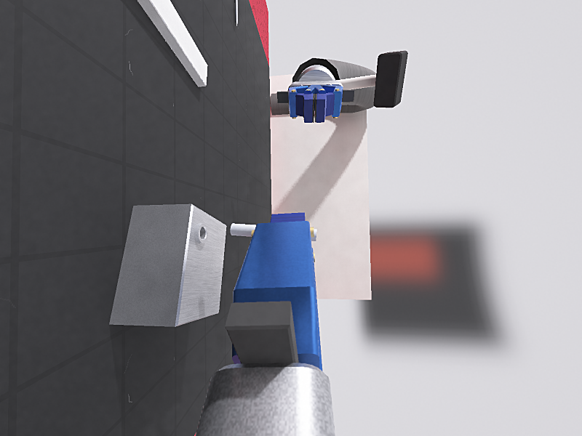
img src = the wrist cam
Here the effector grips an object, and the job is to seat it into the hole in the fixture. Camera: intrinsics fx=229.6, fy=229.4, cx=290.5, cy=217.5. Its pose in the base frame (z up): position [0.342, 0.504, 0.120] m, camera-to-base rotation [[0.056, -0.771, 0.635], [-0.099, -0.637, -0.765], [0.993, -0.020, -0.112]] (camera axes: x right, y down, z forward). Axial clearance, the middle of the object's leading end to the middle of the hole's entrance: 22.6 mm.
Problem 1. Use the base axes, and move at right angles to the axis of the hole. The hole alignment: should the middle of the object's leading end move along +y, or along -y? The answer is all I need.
-y

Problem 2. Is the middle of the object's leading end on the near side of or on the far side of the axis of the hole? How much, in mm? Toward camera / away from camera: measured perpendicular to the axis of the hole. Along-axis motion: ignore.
6.7 mm to the near side

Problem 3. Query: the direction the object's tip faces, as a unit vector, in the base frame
[0.06, 0.06, -1.00]

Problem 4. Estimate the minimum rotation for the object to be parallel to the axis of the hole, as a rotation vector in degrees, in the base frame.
[-3, 3, 0]

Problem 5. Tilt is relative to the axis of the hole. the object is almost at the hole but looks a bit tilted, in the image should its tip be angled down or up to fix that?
its tip should be angled down.

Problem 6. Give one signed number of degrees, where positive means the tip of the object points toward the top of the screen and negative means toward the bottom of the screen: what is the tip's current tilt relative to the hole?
5

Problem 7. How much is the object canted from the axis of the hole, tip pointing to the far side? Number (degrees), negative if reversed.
-1

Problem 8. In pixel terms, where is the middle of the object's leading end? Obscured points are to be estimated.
(232, 229)

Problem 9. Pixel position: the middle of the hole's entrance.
(203, 233)

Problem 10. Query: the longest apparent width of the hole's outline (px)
12

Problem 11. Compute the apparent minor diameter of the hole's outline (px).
6

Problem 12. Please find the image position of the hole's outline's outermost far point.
(206, 233)

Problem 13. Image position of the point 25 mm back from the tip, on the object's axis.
(271, 232)

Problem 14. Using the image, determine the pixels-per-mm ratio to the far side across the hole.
0.7

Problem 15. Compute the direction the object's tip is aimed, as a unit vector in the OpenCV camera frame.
[-0.99, -0.06, 0.11]

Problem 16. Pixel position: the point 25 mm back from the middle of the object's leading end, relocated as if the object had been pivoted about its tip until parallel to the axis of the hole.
(271, 228)

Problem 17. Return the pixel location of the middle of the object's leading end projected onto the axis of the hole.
(236, 232)

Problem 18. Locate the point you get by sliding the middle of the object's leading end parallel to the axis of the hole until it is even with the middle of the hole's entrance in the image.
(198, 229)
